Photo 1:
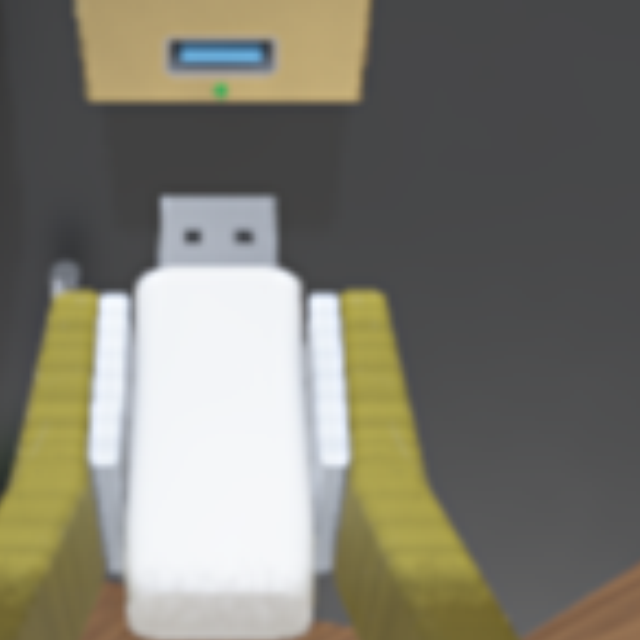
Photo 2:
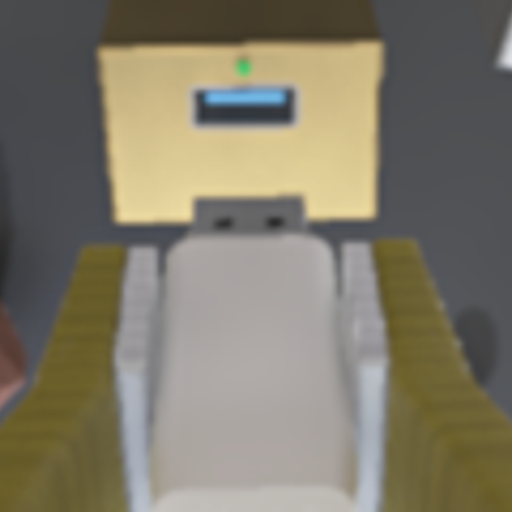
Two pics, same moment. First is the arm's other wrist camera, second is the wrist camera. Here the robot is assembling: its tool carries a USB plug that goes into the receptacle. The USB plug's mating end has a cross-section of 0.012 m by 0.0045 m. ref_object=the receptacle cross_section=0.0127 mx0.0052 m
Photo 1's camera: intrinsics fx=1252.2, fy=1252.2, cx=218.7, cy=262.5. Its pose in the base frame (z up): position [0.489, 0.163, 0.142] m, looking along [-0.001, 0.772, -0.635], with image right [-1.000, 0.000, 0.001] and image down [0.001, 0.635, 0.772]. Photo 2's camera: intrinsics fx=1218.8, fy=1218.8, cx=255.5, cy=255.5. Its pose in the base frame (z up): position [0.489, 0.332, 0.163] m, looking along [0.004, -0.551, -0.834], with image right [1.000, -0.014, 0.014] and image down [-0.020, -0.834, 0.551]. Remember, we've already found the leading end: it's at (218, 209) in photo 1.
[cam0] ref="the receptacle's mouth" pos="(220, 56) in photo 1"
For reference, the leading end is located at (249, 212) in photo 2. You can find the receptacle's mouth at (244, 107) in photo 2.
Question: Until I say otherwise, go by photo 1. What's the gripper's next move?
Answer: It's lined up and straight, so push it straight in.
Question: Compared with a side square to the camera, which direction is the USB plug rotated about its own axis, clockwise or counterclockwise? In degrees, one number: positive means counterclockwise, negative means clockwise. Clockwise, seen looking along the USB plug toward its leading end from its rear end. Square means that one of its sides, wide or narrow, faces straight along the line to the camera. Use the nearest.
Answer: 0
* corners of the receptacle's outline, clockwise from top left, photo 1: (167, 39), (274, 39), (272, 72), (169, 72)
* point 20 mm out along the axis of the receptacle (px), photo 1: (221, 176)
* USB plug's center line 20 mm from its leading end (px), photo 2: (251, 324)
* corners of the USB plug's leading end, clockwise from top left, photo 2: (192, 195), (305, 193), (305, 229), (194, 231)
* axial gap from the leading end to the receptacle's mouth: 25 mm
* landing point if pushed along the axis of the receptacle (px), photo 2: (247, 107)
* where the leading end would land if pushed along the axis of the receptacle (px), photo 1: (218, 55)
